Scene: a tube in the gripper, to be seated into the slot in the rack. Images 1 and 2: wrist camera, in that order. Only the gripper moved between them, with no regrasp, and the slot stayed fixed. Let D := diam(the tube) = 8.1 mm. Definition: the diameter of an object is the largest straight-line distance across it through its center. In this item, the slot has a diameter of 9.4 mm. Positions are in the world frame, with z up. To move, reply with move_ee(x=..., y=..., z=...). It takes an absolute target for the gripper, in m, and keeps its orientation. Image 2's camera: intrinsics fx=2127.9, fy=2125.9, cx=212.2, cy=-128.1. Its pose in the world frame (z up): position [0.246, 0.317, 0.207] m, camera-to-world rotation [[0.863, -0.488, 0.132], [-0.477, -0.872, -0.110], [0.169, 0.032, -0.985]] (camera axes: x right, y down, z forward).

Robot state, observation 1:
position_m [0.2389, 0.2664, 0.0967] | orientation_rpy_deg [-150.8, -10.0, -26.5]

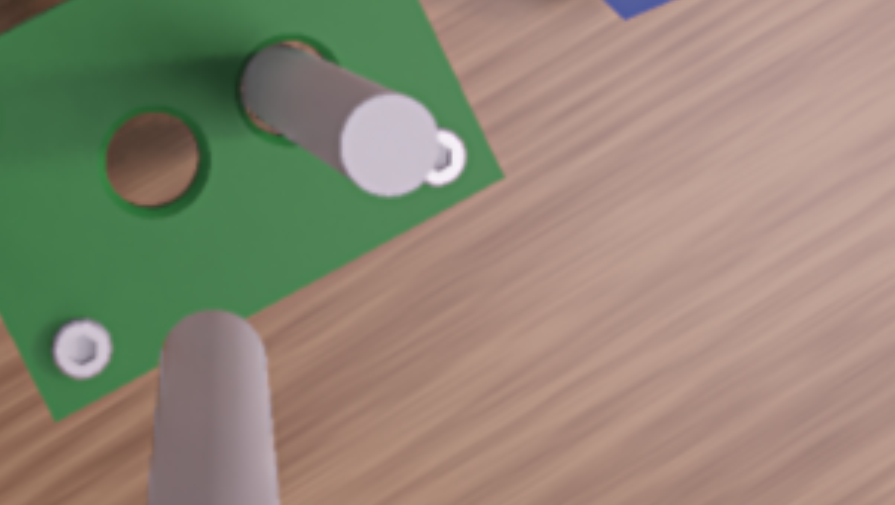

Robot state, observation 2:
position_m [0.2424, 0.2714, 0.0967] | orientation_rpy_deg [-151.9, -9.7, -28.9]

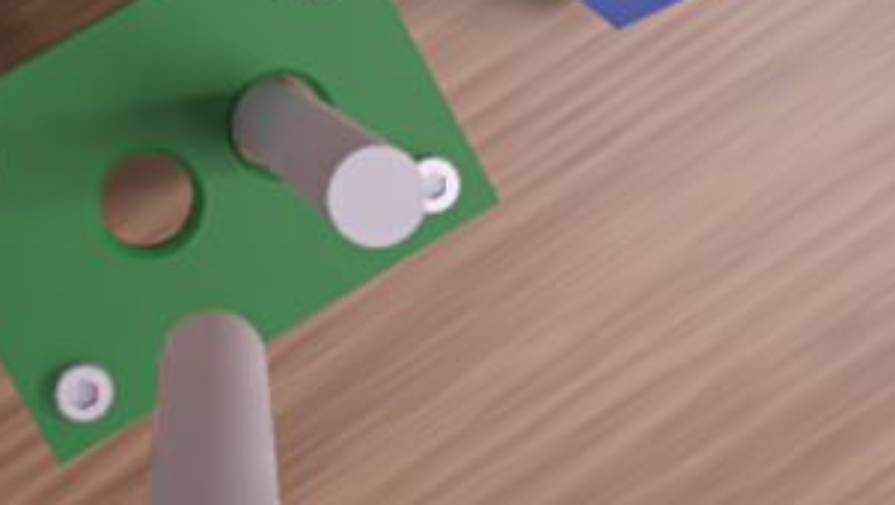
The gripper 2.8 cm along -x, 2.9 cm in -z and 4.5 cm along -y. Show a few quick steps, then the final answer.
Now at [0.2424, 0.2714, 0.0967]
Move by [-0.0280, -0.0450, -0.0290]
x: 0.2424 - 0.0280 = 0.2144
y: 0.2714 - 0.0450 = 0.2264
z: 0.0967 - 0.0290 = 0.0677
Answer: move_ee(x=0.2144, y=0.2264, z=0.0677)
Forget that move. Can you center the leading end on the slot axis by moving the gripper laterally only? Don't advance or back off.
move_ee(x=0.2453, y=0.2742, z=0.0967)
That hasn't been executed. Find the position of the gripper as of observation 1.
[0.2389, 0.2664, 0.0967]
